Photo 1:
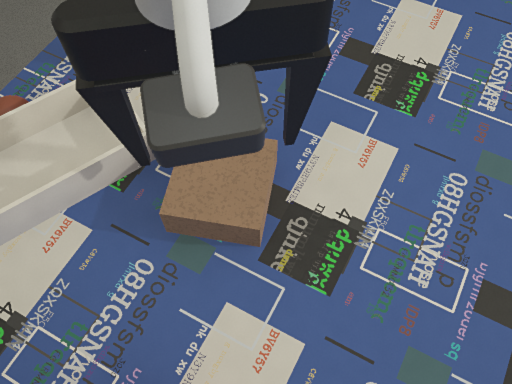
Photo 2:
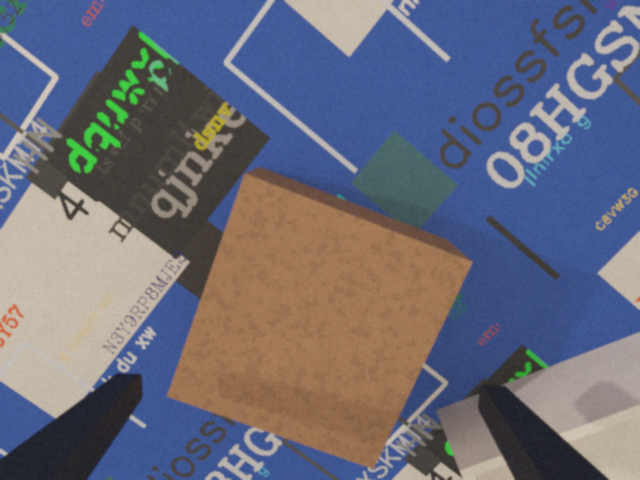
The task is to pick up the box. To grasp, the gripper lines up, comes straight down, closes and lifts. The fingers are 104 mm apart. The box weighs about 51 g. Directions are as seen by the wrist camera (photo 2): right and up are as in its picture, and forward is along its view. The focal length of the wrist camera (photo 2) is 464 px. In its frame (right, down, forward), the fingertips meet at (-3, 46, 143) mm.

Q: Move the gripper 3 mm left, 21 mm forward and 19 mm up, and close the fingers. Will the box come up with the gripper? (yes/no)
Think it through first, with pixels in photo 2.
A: Open fingertips: (157, 311) and (450, 320)
Their height above the table: 21 mm
Way in: clear.
The fingers overlap it by 11 mm from their tips.
Width at the pads: 84 mm
Once gripped, the pads press on it about 20° from head-on.
Weight: about 51 g
Center of mass: (315, 313), 1 mm horizontally from the middle of where it's gripped
The pads can hold that.
Answer: yes
